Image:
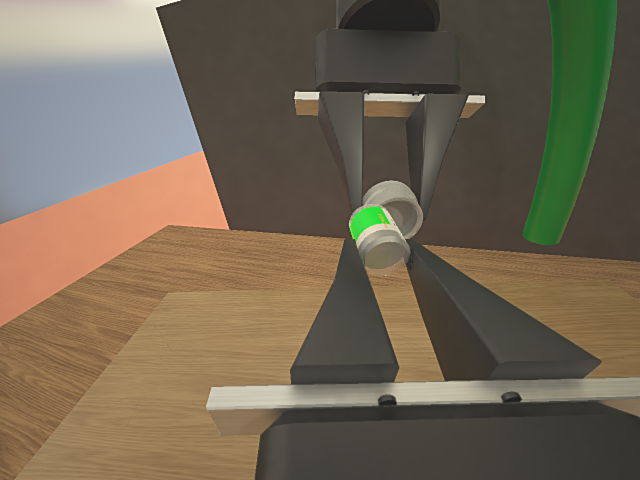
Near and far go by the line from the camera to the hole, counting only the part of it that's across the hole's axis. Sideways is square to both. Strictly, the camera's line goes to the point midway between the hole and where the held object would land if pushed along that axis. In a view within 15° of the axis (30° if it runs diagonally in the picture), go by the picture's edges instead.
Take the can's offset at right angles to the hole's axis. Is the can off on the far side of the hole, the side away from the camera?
No
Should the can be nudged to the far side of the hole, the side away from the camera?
Yes
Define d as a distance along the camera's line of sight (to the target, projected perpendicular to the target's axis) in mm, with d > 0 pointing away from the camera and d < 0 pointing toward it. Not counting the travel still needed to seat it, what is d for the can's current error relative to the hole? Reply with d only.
-9
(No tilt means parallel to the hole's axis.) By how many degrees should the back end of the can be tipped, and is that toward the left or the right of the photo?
3°, toward the left.
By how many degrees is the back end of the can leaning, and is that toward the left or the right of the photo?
3°, toward the right.
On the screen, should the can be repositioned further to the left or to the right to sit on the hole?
It should be repositioned further to the right.
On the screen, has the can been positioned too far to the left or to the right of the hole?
It has been positioned too far to the left.
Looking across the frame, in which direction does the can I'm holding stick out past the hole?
To the left.
